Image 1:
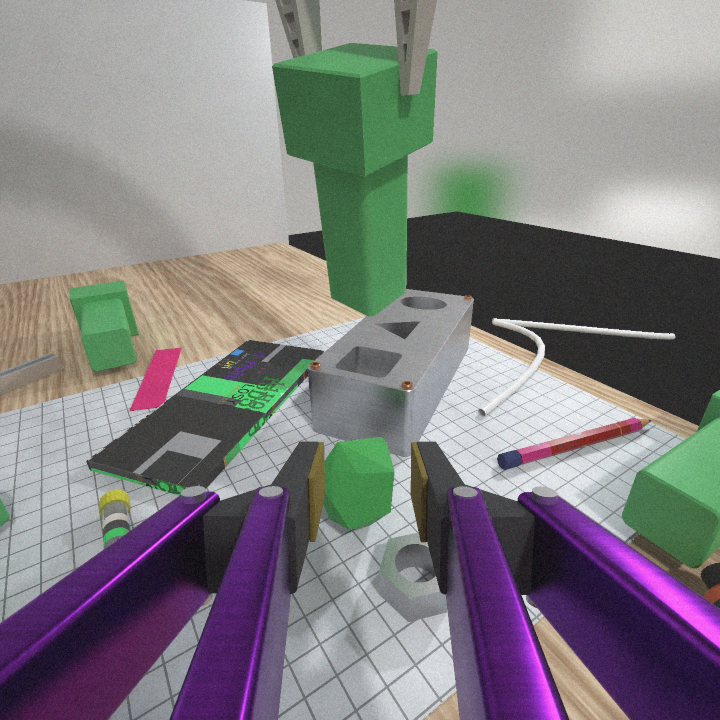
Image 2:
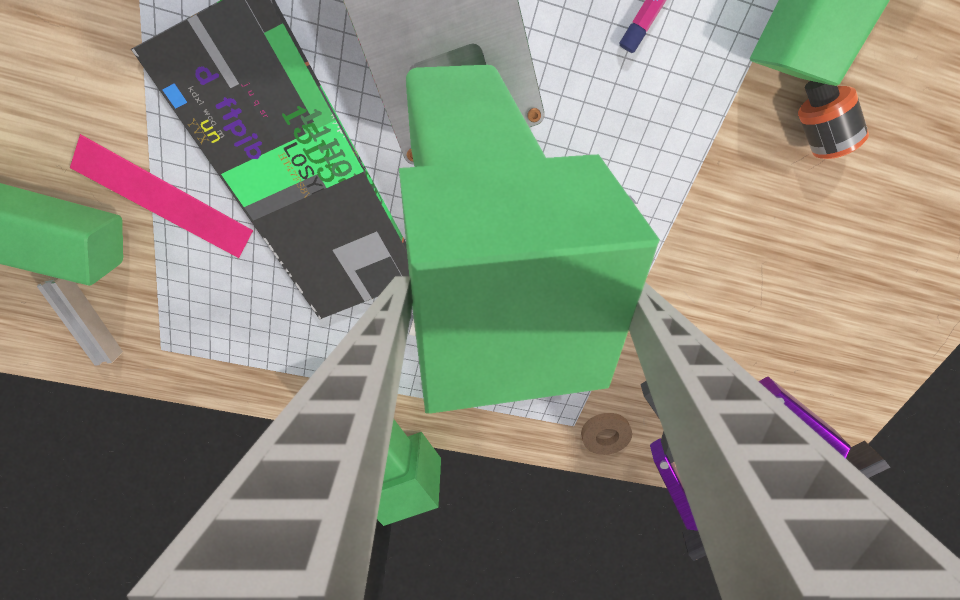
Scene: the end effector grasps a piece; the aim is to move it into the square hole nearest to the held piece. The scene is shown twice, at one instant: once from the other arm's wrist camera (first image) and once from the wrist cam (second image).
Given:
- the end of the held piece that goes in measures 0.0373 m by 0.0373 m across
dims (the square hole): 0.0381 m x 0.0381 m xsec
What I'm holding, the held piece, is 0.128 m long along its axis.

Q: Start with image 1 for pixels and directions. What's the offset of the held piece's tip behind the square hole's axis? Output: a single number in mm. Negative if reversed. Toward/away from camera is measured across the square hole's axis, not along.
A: 0

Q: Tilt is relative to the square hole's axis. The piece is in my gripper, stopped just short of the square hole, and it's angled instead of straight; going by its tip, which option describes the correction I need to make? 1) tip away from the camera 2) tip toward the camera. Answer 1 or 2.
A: 2

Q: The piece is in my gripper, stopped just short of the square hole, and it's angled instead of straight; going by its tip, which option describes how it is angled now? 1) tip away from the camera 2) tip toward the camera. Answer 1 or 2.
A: 1

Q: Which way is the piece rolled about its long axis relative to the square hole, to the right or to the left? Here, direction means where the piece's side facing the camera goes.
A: left

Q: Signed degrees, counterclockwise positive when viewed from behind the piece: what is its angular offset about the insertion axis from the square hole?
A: -17

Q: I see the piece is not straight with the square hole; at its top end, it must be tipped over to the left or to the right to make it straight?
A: It must be tipped to the right.

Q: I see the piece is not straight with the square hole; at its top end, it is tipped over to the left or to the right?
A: It is tipped to the left.
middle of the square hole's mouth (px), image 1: (369, 360)
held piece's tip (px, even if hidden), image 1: (368, 294)
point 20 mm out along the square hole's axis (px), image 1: (369, 334)
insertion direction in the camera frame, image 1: [0.02, 0.88, 0.47]
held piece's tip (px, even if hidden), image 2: (452, 111)
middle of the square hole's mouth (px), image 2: (454, 93)
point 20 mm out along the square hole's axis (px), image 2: (454, 100)
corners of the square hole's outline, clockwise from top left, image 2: (405, 66), (479, 40), (501, 119), (432, 142)
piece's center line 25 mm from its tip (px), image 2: (462, 139)
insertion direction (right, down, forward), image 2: [-0.02, -0.50, 0.86]
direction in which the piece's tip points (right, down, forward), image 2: [-0.18, -0.69, 0.70]
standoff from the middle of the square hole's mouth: 49 mm
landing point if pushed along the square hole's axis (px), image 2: (455, 94)
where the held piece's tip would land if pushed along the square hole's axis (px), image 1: (369, 360)
